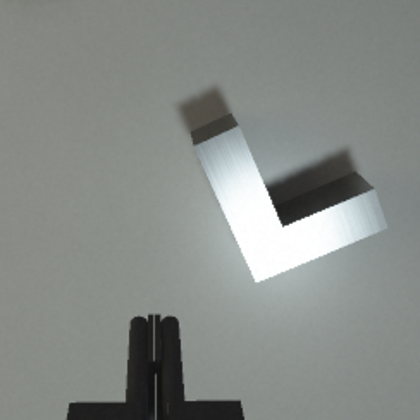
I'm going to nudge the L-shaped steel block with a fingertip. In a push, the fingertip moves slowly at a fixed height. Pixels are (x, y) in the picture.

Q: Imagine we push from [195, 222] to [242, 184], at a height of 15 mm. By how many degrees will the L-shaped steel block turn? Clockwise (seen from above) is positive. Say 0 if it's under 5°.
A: 22
